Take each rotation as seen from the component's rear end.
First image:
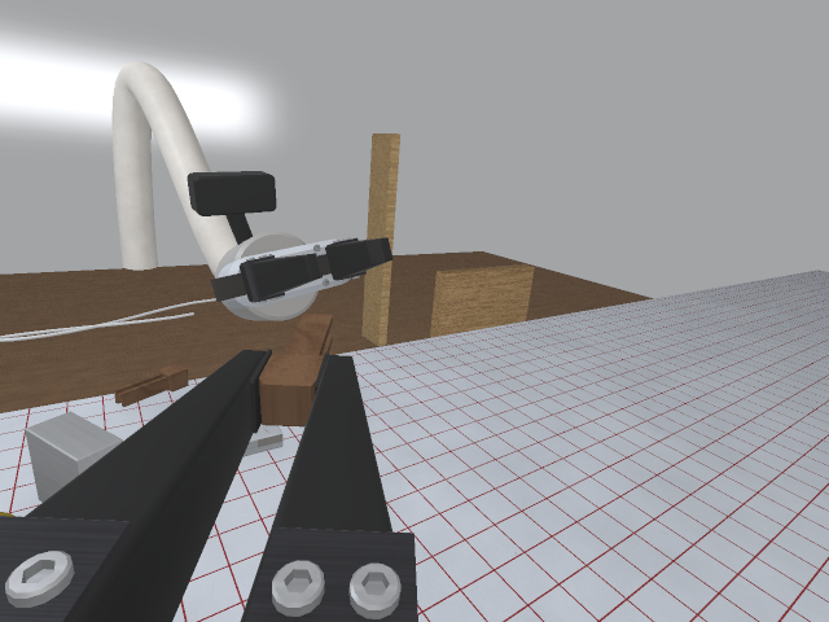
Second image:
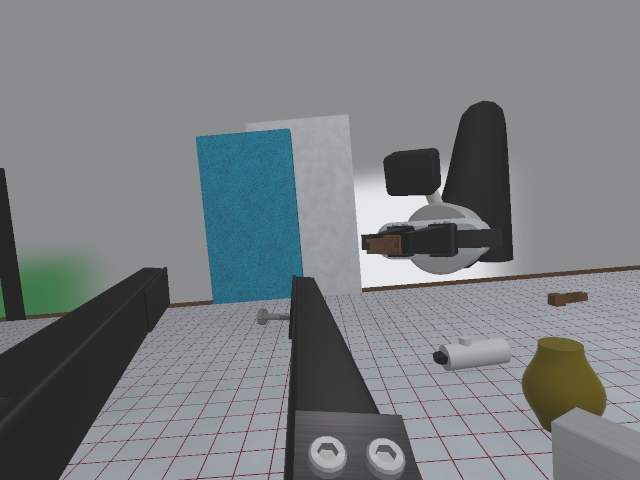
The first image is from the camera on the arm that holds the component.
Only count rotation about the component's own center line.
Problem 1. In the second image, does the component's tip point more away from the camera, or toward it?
Toward
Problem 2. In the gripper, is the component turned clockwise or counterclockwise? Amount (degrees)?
1° counterclockwise
